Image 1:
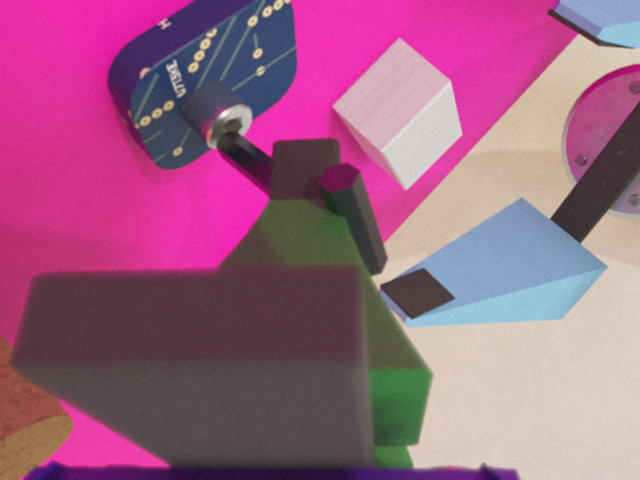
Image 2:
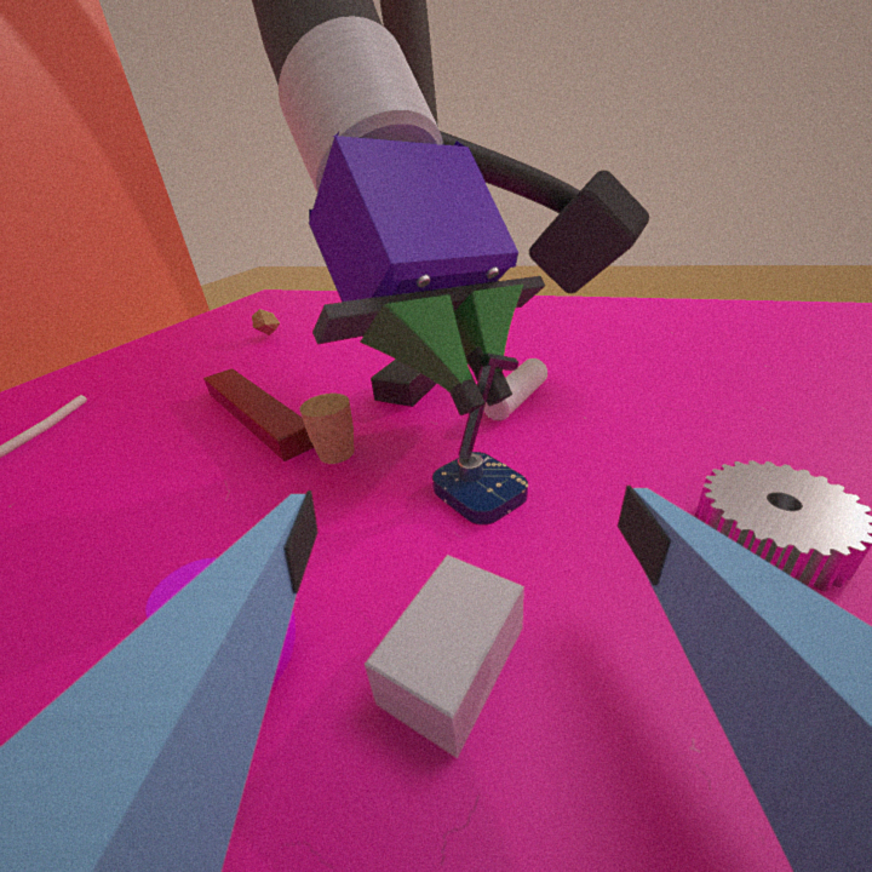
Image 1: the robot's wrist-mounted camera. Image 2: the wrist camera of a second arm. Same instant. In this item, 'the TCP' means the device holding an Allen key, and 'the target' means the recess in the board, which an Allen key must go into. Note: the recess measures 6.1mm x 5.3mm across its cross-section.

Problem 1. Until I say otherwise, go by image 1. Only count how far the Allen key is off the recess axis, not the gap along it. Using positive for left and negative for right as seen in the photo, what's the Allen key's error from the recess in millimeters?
+2.3 mm
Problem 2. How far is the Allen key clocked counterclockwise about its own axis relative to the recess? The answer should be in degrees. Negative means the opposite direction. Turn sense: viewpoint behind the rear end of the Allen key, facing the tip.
0
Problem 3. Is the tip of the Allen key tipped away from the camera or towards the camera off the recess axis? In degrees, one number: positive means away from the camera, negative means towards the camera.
24
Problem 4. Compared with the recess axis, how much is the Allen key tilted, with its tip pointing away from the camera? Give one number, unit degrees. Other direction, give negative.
24
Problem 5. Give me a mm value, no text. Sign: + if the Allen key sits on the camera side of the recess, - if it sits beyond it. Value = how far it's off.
-1.1
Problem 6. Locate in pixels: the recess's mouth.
[231, 129]
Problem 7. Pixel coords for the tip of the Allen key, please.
[228, 143]
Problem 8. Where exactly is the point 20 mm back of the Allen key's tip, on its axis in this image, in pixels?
[285, 188]
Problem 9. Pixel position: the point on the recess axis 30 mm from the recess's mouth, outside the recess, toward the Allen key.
[338, 240]
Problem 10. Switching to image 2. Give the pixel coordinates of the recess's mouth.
[470, 460]
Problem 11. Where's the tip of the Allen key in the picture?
[464, 457]
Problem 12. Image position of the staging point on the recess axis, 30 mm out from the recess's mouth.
[466, 396]
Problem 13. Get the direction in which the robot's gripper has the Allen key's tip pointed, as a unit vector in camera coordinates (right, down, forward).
[-0.23, 0.93, 0.27]
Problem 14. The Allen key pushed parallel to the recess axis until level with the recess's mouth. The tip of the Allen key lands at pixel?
[464, 459]
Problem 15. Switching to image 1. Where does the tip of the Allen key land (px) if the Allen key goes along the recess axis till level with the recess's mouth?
[224, 139]
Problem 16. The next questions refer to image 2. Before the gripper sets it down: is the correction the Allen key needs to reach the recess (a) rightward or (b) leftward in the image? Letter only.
a
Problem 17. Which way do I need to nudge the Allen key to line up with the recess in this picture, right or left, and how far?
Right, 2.5 mm
